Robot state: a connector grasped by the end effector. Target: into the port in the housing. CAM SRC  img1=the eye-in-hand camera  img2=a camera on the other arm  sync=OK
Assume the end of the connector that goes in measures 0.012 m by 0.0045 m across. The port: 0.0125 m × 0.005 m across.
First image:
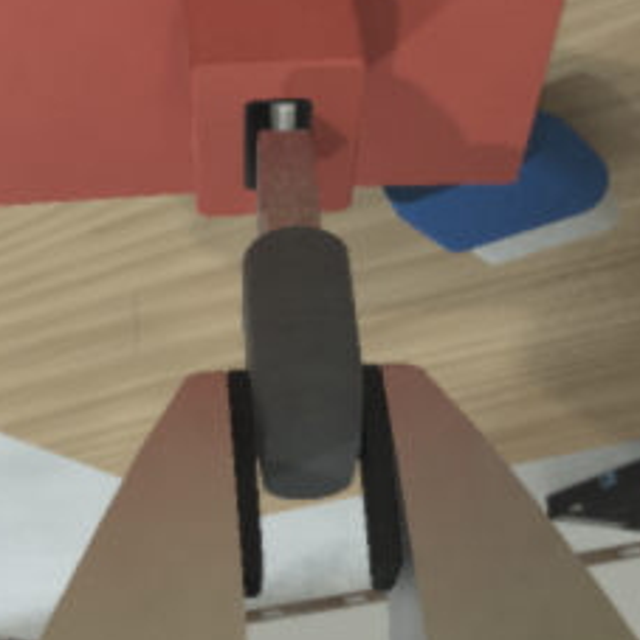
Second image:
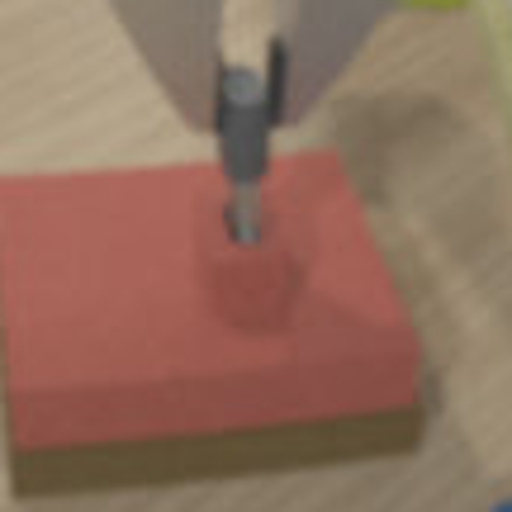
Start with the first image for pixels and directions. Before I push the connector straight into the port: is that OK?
Yes. It's lined up and straight, so slide it straight in.

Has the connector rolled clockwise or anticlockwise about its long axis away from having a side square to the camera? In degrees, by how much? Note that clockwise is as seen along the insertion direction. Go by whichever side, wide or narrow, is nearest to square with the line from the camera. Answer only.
5.7° clockwise

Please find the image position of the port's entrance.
(277, 145)

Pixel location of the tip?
(281, 170)

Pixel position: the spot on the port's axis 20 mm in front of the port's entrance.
(297, 332)

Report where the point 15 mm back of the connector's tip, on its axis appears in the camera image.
(296, 309)

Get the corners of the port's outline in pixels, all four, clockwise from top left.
(250, 103), (306, 101), (301, 184), (249, 187)

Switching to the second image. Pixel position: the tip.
(241, 211)

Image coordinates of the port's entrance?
(240, 222)

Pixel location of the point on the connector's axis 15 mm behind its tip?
(242, 148)

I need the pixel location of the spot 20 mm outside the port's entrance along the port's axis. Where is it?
(242, 140)

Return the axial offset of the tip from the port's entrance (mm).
2.9

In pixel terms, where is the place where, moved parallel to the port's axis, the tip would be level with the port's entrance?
(241, 222)

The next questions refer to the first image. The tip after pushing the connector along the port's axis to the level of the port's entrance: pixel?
(278, 145)
